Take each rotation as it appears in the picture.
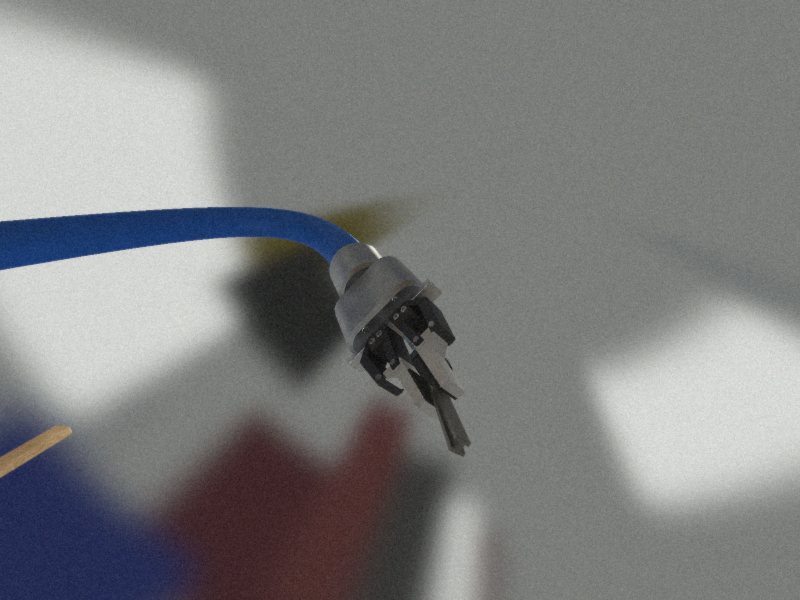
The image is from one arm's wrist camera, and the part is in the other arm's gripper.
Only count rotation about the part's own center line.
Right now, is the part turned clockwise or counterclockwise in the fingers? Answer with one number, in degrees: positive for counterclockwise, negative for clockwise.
17

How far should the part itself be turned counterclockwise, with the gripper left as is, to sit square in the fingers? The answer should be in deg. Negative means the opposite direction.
-17
